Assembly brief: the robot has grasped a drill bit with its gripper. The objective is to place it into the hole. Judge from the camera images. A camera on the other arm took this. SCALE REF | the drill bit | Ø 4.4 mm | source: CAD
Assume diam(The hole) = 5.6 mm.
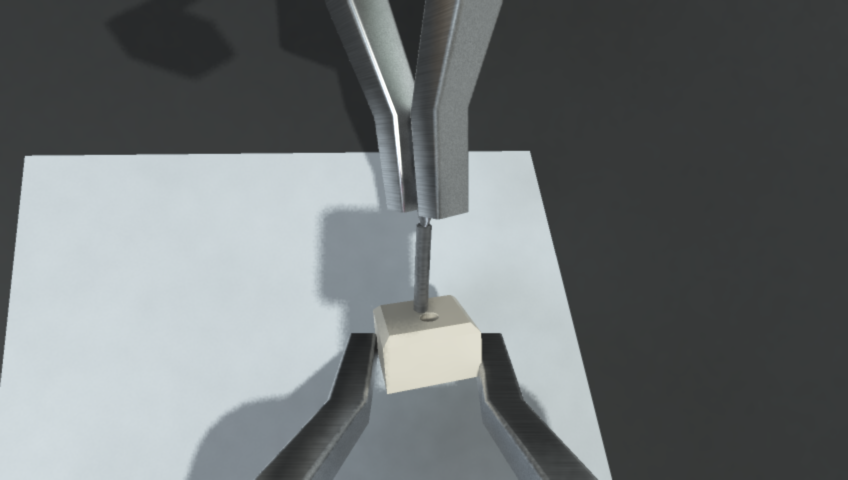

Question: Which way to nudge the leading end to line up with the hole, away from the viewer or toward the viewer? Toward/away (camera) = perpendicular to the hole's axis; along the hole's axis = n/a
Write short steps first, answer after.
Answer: Leading end at (420, 310), hole at (429, 316)
Gap along the axis ≈ 0.4 mm
Pushed straight in, it lands at (420, 311)
Its miss has a component of 6.3 px away from the viewer
Scale that way ≈ 1.51 px/mm
Offset = 6.3 / 1.51 = 4.2 mm
Answer: Toward
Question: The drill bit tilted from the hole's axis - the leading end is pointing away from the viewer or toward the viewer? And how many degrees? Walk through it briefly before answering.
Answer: Leading end at (420, 310)
20 mm back along its center line: (423, 250)
If it were straight, that would be at (416, 248)
The difference has a component of 2.0 px toward the viewer
At about 1.06 px/mm, that's 2.0 / 1.06 = 1.9 mm
Its back end leans asin(1.9 / 20) = 5° that way, so its leading end points away from the viewer
Answer: 5° away
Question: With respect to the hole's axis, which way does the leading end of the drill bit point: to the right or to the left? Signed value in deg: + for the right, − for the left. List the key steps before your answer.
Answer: Leading end at (420, 310)
20 mm back along its center line: (423, 250)
If it were straight, that would be at (416, 248)
The difference has a component of 6.3 px to the right
At about 3.41 px/mm, that's 6.3 / 3.41 = 1.8 mm
Its back end leans asin(1.8 / 20) = 5° that way, so its leading end points to the left
Answer: -5
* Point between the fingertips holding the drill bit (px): (425, 210)
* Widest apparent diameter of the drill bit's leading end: 11 px
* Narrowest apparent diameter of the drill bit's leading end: 6 px
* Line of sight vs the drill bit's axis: 58°
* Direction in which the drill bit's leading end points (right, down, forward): [-0.04, 0.93, 0.38]
